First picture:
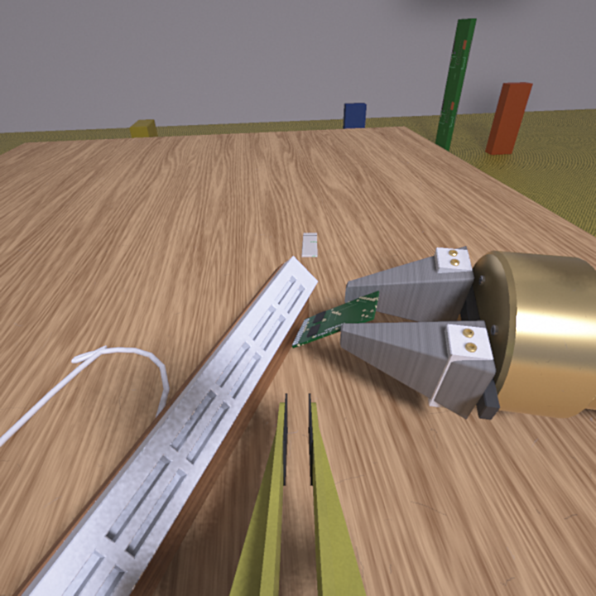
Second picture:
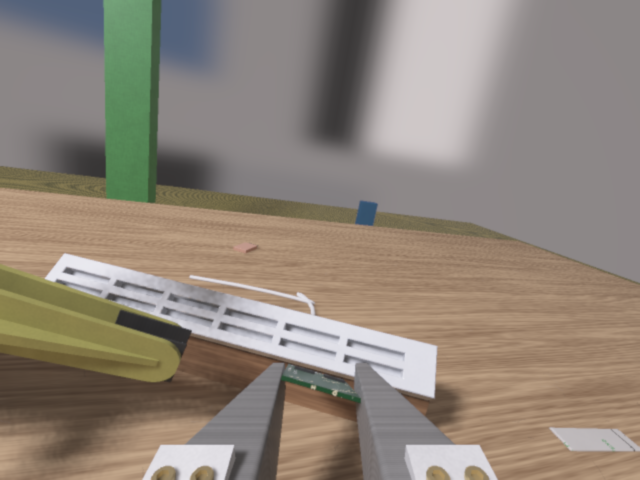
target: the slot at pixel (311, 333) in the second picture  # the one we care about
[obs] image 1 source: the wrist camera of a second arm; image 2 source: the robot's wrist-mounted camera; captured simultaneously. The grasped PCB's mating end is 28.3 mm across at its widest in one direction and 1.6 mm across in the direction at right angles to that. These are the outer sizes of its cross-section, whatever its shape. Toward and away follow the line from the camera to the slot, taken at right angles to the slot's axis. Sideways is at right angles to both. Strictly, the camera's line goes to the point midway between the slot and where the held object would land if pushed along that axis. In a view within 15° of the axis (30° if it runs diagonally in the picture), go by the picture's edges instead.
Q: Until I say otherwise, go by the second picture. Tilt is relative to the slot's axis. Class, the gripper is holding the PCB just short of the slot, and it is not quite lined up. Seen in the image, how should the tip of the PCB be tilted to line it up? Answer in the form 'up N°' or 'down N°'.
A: down 14°
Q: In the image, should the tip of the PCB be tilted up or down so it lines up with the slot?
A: down
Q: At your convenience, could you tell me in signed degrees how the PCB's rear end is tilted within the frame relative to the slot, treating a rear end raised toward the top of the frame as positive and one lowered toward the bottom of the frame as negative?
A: -14°
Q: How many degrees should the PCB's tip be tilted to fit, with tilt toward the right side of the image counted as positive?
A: 3°
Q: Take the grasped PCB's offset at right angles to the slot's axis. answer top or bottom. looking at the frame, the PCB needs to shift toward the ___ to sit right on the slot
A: top
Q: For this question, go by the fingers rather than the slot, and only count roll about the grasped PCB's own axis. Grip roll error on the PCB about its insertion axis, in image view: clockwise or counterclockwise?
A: clockwise
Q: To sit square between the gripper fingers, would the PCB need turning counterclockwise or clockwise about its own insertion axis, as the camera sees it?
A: Counterclockwise
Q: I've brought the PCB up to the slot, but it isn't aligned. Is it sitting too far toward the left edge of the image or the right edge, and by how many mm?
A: The right edge, 2 mm
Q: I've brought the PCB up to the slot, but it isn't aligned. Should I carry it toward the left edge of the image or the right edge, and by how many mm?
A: The left edge, 2 mm
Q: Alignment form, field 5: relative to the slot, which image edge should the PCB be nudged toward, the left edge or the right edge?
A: Left edge
